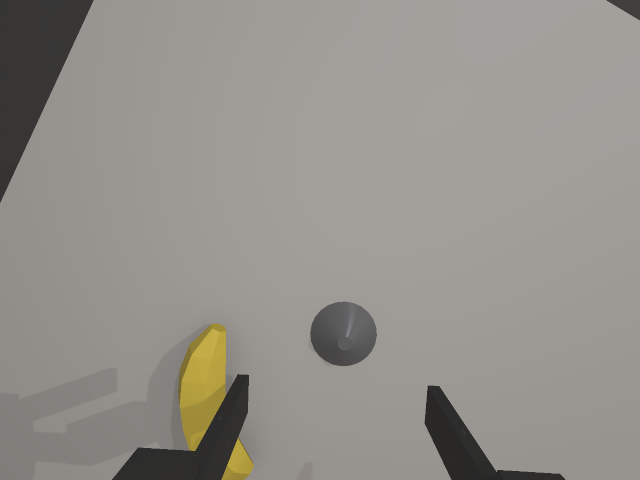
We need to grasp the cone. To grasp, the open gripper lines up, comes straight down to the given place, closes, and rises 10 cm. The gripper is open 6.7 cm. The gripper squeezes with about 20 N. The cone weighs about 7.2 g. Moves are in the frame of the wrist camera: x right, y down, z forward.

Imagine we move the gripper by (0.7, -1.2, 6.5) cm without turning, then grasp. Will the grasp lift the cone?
No
